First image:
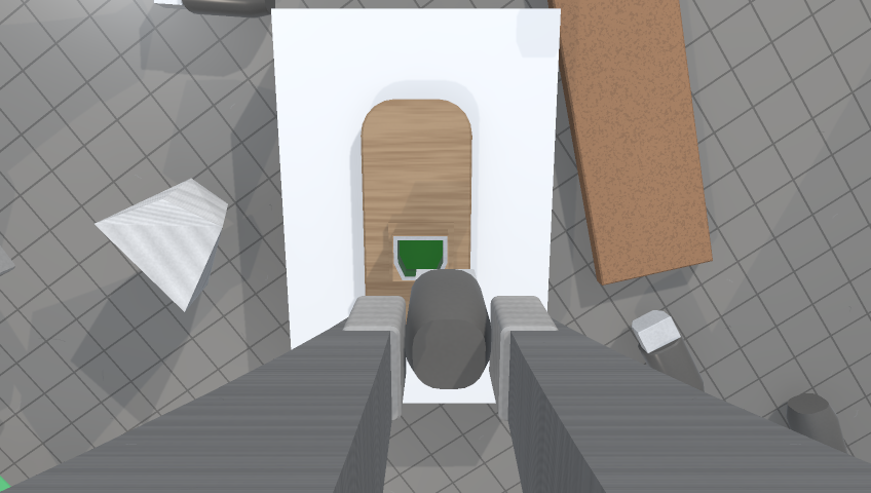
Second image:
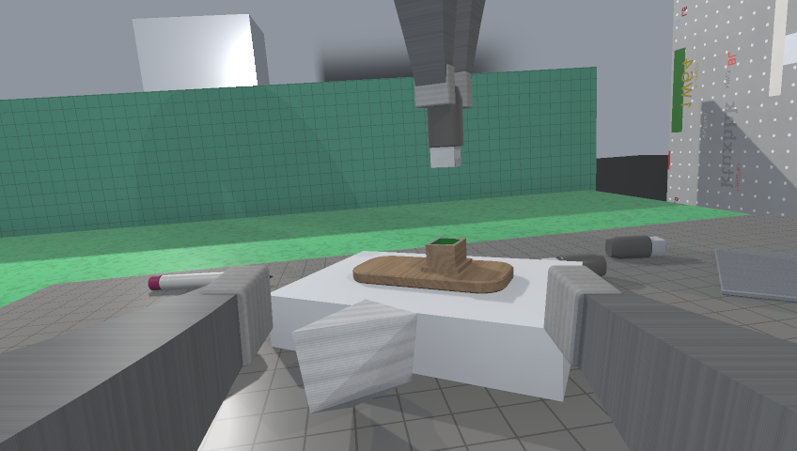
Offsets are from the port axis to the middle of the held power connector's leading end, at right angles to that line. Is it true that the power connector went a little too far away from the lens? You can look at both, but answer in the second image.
Yes

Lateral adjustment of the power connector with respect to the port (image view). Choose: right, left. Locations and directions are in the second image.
Left

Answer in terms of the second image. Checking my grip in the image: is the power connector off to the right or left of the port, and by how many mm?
Right, 2.2 mm
